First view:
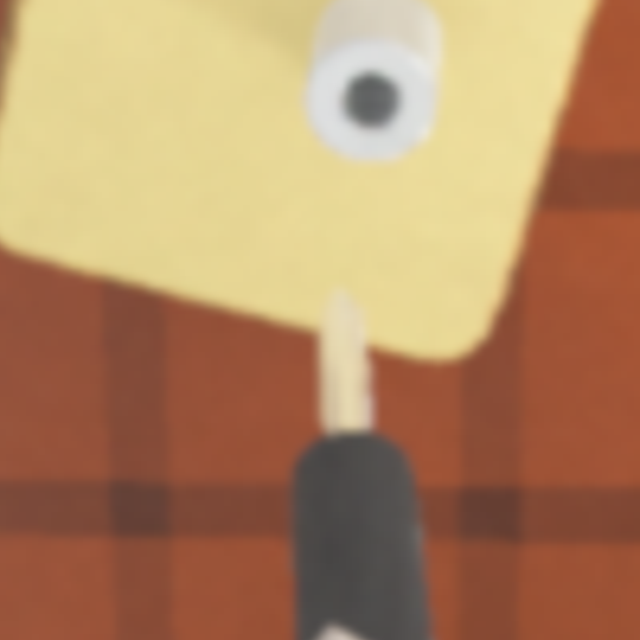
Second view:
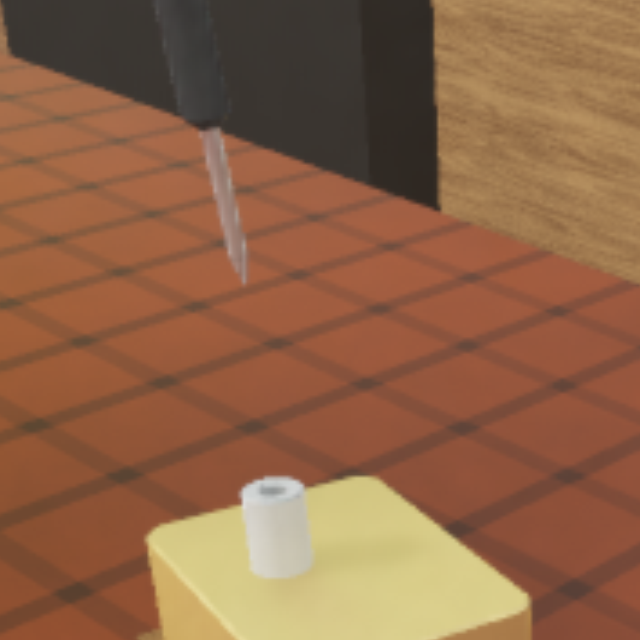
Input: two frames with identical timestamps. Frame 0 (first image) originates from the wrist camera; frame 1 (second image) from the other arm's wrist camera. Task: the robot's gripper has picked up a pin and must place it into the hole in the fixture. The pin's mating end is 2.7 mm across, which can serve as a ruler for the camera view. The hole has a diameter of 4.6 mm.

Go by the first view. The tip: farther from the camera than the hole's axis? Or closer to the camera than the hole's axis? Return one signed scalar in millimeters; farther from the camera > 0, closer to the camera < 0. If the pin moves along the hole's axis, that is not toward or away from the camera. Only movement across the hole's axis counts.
0.6

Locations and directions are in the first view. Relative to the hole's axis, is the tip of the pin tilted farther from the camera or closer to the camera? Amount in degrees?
0.7° closer

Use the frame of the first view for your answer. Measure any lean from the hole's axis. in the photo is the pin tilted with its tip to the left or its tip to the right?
left

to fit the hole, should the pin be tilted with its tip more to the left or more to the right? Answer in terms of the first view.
right
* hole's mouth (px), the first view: (370, 101)
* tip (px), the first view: (338, 289)
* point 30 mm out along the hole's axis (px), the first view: (346, 261)
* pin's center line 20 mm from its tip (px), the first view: (349, 439)
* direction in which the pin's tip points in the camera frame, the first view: [0.00, -0.42, 0.91]
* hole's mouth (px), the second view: (272, 489)
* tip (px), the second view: (245, 284)
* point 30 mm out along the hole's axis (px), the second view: (248, 307)
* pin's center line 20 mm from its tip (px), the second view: (214, 150)
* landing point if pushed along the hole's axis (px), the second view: (272, 487)
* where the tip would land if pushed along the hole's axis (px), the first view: (365, 108)

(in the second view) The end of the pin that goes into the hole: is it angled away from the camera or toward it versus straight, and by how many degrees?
Away from the camera, 1.8°

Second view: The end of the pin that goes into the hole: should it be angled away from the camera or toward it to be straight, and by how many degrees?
Toward the camera, 1.8°
